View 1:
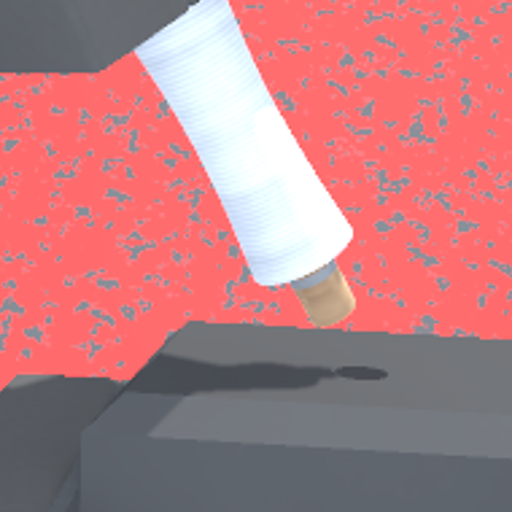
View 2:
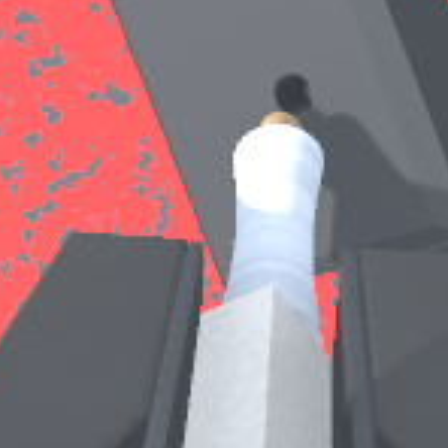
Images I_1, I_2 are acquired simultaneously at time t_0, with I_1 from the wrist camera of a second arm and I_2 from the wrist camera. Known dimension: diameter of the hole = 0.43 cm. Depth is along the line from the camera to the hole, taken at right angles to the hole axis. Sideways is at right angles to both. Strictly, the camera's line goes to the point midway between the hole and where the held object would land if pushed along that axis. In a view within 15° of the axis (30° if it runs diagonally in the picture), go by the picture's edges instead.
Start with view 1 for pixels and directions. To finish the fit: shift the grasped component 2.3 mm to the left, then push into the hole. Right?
No. That move goes the wrong way. Swing the grasped component's tail end 28 deg to the right and 18 deg further from the camera, pivoting on its tip. Shift the grasped component 2.3 mm to the right. Then guide it straight in.
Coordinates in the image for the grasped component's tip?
[334, 313]
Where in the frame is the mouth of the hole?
[361, 373]
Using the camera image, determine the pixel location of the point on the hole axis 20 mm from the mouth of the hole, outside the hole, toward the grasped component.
[376, 106]
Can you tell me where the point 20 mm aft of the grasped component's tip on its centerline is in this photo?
[207, 75]
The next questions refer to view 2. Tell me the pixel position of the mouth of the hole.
[293, 95]
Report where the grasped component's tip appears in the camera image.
[280, 127]
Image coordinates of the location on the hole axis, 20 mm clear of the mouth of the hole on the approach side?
[175, 148]
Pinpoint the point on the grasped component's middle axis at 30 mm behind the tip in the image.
[266, 361]
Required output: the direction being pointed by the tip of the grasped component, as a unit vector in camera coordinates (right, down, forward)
[0.01, -0.55, 0.83]
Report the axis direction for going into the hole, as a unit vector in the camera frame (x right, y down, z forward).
[0.48, -0.23, 0.85]
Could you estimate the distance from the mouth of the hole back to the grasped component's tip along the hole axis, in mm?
4.6 mm
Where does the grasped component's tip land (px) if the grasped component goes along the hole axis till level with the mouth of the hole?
[304, 116]
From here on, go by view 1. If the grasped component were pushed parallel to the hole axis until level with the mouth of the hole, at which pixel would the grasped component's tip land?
[331, 372]
